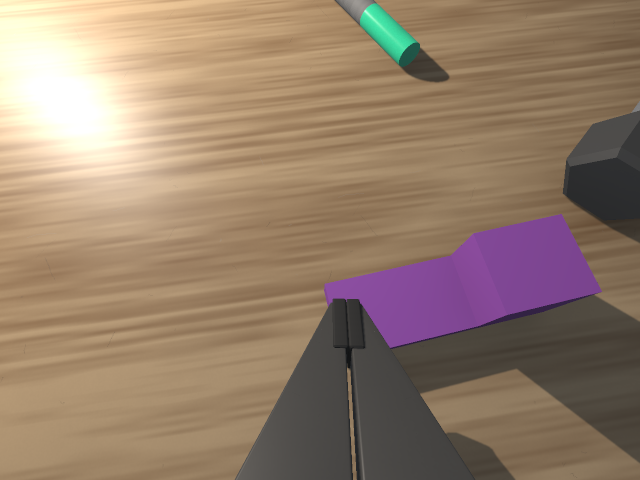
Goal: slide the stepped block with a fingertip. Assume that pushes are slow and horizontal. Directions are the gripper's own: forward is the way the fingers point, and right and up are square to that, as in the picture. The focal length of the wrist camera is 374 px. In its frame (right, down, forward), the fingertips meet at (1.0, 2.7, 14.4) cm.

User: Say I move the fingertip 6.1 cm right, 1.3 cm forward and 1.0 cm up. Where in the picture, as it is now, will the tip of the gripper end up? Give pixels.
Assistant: (499, 272)

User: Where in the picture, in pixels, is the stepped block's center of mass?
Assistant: (471, 287)

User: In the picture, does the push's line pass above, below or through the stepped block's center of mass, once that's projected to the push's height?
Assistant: Through it

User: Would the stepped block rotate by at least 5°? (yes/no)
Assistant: no

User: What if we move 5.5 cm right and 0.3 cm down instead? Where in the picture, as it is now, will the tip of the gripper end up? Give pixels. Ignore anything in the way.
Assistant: (485, 319)

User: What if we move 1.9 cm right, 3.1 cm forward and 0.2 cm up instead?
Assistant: (385, 261)
